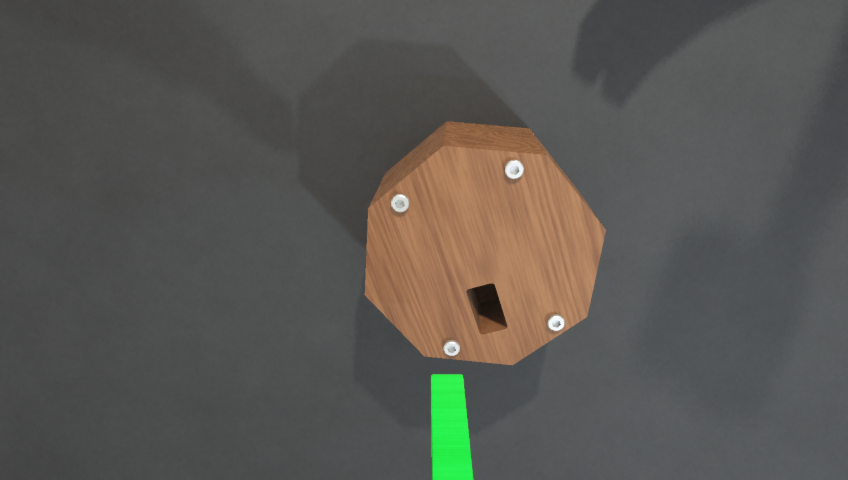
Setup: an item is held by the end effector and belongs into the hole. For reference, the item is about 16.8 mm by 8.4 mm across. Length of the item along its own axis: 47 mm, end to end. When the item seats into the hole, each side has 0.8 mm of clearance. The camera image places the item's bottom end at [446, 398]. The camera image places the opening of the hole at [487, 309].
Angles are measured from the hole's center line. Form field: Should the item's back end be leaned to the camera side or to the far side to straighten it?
The back end should be leaned 2° to the camera side.

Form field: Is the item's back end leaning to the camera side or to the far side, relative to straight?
The back end leans 2° to the far side.

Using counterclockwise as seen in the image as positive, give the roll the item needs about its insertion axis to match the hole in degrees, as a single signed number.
18

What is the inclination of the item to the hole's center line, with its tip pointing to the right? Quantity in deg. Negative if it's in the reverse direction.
-3

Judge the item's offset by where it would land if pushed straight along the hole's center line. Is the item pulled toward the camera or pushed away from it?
pushed

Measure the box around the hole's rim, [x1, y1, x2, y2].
[465, 282, 508, 335]

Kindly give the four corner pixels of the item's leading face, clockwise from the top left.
[432, 374], [460, 374], [459, 421], [433, 421]

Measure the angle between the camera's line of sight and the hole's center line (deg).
29

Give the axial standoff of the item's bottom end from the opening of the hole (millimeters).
43

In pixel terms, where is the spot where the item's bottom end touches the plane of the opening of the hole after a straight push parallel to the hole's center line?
[449, 317]

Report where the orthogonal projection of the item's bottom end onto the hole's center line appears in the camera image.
[494, 389]
